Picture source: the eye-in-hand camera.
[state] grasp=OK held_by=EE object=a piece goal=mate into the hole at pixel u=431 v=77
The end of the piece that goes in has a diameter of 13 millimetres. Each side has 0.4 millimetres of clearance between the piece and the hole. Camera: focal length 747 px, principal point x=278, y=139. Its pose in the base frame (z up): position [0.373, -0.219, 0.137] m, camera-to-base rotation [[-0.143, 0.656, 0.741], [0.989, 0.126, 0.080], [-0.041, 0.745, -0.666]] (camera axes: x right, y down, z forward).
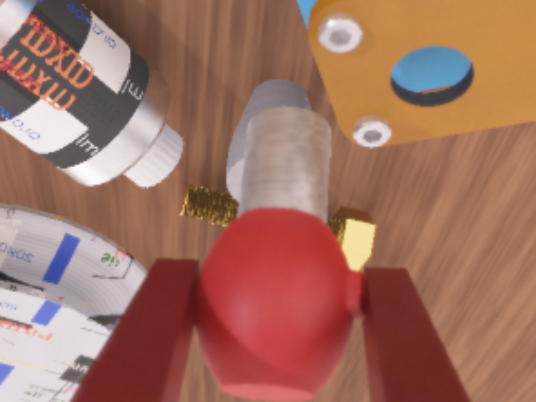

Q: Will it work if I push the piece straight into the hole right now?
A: No. Swing the piece's tail end 4.0° right and 13.7° closer to the camera, pivoting on its tip. Shift the piece 23.1 mm right and 3.6 mm farther from the camera. Then slide it straight in.
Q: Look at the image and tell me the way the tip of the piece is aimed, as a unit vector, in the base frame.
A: [-0.25, 0.01, -0.97]
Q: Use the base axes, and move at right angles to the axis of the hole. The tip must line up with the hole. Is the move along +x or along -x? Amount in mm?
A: -x, 2.5 mm
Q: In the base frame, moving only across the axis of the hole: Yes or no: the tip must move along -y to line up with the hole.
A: No
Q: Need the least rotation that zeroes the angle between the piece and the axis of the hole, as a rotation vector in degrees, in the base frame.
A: [0, -14, 0]
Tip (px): x=289, y=126
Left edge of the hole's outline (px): x=389, y=80
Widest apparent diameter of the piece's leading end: 79 px
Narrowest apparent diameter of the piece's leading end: 38 px
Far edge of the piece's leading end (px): x=294, y=144
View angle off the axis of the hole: 44.0°
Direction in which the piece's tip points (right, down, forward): [0.08, -0.88, 0.46]
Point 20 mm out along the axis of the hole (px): x=444, y=170
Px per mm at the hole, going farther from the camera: 4.3
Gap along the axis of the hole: 12.8 mm
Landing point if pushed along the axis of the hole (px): x=292, y=70
